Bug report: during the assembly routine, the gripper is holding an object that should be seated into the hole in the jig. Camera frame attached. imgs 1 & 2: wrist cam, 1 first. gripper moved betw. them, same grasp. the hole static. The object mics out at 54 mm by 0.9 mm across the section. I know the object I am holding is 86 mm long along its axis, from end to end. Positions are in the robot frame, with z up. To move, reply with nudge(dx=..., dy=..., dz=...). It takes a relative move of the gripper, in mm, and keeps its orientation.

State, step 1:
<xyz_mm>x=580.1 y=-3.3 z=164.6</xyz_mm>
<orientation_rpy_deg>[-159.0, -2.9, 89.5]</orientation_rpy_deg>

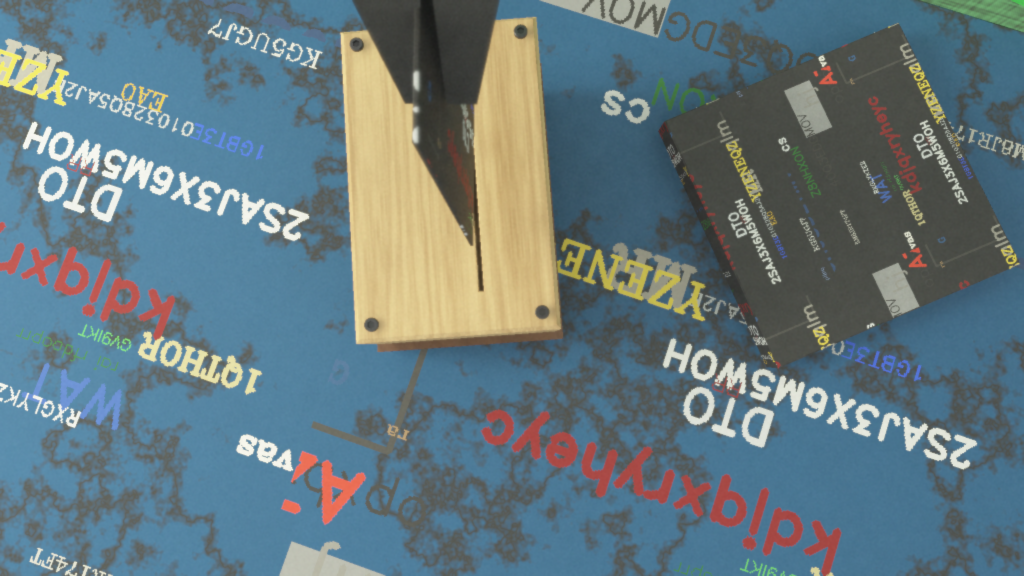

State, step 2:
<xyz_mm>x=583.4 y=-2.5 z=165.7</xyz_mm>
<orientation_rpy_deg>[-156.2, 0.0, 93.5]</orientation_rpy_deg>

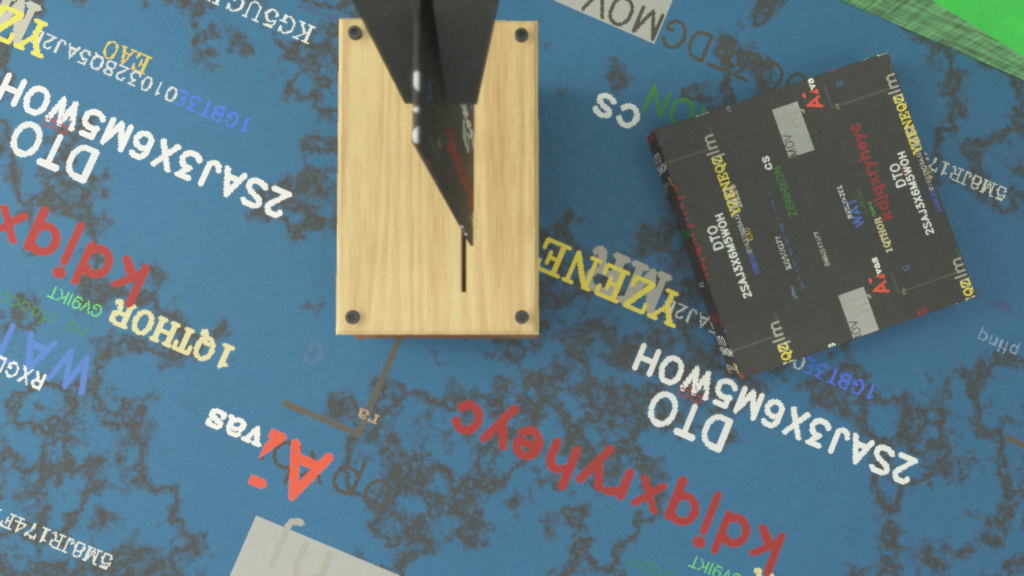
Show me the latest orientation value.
[-156.2, 0.0, 93.5]

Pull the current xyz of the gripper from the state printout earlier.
x=583.4 y=-2.5 z=165.7
